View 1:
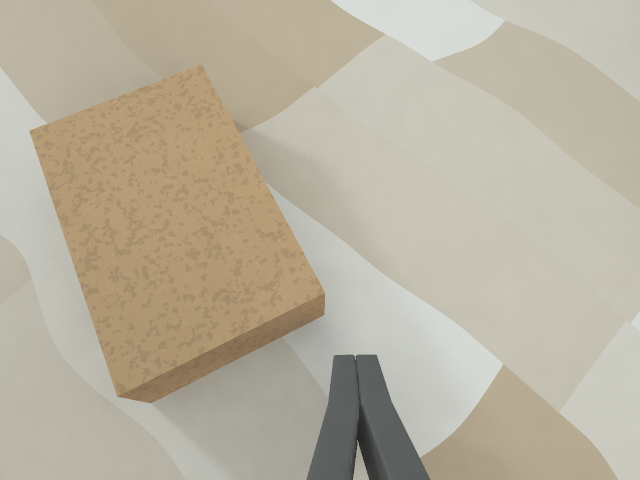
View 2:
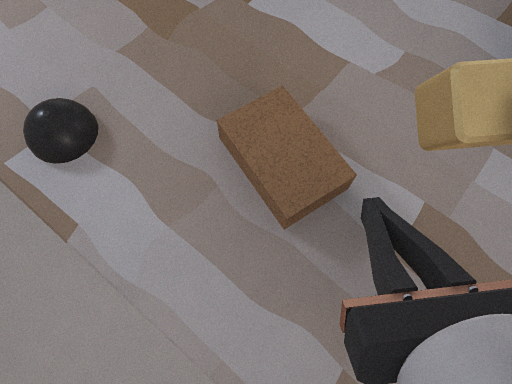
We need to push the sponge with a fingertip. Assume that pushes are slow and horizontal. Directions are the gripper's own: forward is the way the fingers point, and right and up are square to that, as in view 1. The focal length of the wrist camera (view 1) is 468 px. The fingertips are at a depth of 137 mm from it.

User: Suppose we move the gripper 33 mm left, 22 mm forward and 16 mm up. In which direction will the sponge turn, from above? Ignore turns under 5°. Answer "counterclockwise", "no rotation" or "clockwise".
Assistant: no rotation

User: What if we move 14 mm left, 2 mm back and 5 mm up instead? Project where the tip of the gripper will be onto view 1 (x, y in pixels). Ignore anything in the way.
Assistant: [307, 371]
